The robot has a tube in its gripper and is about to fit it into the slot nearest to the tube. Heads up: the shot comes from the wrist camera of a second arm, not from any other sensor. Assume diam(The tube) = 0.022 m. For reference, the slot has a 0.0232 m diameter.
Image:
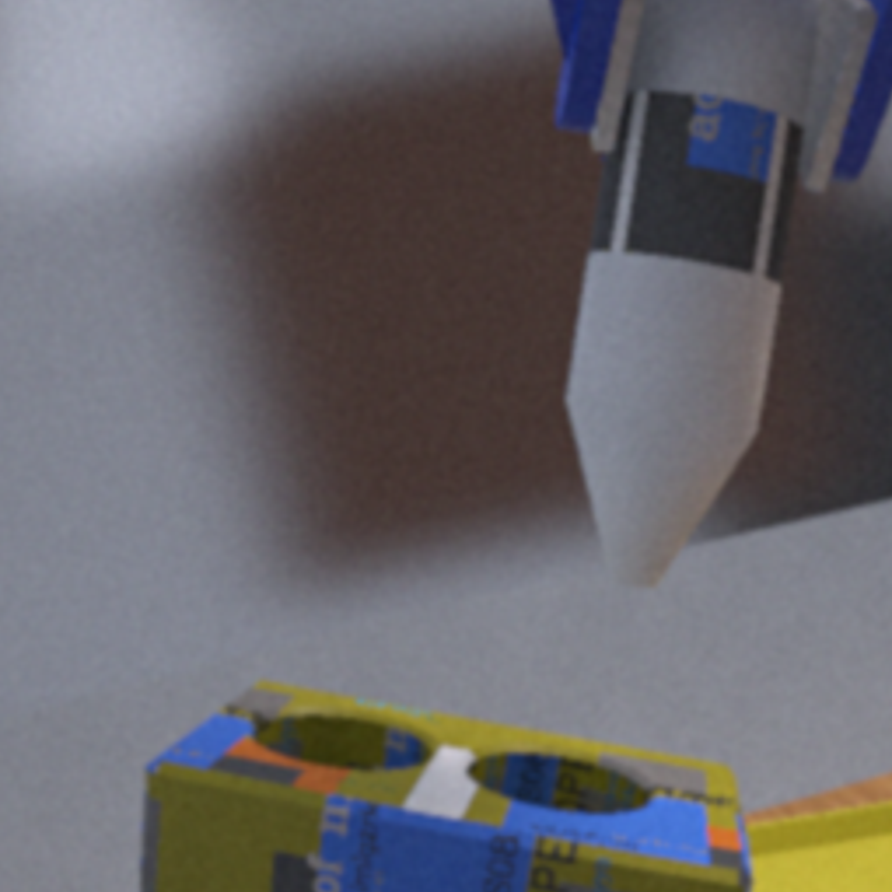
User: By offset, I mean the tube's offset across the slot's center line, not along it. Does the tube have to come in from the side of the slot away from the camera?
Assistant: No

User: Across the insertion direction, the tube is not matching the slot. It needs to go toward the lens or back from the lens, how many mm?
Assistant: Back from the lens, 3 mm.

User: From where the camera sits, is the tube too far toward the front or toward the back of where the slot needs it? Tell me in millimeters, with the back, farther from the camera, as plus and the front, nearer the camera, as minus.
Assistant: -3 mm

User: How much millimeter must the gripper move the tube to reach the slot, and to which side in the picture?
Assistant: 5 mm to the left

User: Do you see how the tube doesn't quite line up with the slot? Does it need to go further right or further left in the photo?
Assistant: It needs to go further left.
